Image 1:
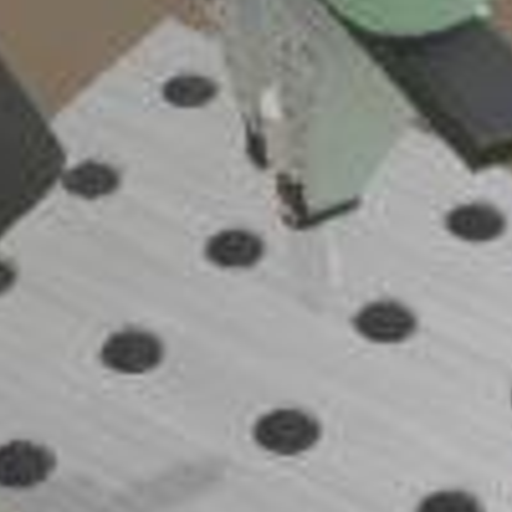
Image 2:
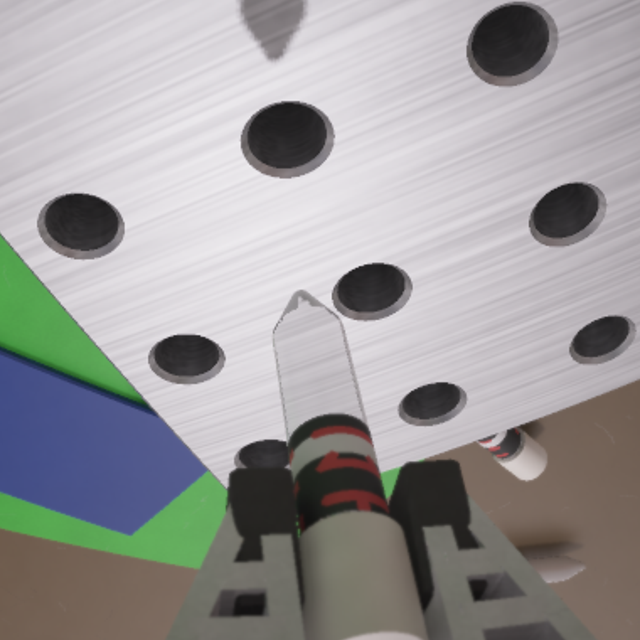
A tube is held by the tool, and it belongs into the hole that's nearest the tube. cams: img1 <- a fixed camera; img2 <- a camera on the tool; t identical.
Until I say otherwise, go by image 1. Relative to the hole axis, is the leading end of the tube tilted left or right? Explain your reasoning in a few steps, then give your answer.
Leading end at x=317, y=313
20 mm back along its center line: x=307, y=237
If it were straight, that would be at x=323, y=232
The difference has a component of 15.3 px left
At about 5.52 px/mm, that's 15.3 / 5.52 = 2.8 mm
Its tail end leans asin(2.8 / 20) = 8° that way, so its leading end points right
=> right

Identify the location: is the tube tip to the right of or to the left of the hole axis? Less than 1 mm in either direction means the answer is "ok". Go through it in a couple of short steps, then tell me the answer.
Leading end at x=317, y=313, hole at x=285, y=427
Gap along the axis ≈ 27.6 mm
Pushed straight in, it lands at x=308, y=420
Its miss has a component of 22.6 px right
Scale that way ≈ 5.27 px/mm
Offset = 22.6 / 5.27 = 4.3 mm
=> right

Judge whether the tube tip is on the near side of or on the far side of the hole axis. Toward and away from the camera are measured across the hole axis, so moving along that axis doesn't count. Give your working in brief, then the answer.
Image 1: leading end at x=317, y=313, hole at x=285, y=427
Image 2: leading end at x=300, y=296, hole at x=287, y=140
Let g be the gap along the axis, d the offset away from image 1's camera, and s the offset to the right in image 1
s ≈ 4.3 mm
In image 1 it looks 20.9 mm out along the axis: 0.7 g + 0.72 d = 20.9
In image 2 it looks -1.2 mm across the axis (right is positive): 0.73 d - 0.68 s = -1.2
Solving: g = 27.4 mm, d = 2.4 mm
=> far side

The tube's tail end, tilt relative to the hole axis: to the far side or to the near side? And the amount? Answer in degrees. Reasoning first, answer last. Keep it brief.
Leading end at x=317, y=313
20 mm back along its center line: x=307, y=237
If it were straight, that would be at x=323, y=232
The difference has a component of 4.9 px to the near side
At about 3.76 px/mm, that's 4.9 / 3.76 = 1.3 mm
Its tail end leans asin(1.3 / 20) = 4° that way, so its leading end points to the far side
=> 4 degrees to the near side
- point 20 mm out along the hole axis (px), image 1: x=291, y=350
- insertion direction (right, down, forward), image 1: [-0.05, 0.84, 0.54]
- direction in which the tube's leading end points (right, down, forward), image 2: [0.00, -0.47, 0.88]
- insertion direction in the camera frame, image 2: [0.02, -0.60, 0.80]
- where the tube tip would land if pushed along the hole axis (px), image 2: x=283, y=167

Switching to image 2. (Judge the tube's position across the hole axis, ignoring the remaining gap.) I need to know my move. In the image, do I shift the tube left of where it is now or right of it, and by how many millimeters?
Right of it, 1.2 mm
